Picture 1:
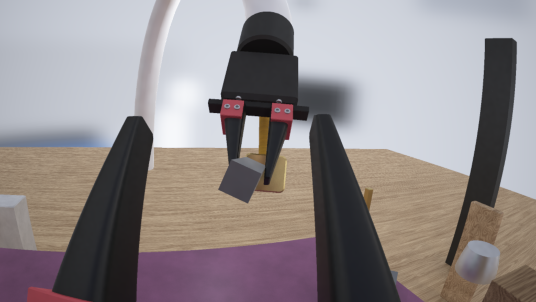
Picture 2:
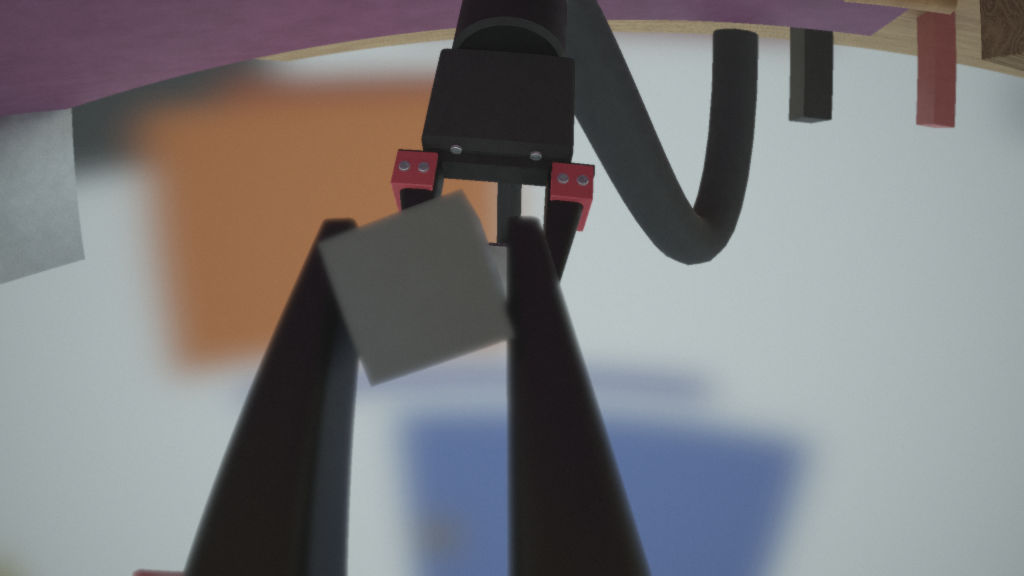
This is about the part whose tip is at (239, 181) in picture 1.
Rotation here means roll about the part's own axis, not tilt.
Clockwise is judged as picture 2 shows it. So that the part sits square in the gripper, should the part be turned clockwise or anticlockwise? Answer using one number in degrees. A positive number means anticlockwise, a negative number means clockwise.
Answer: -19
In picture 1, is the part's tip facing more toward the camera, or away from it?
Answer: Toward
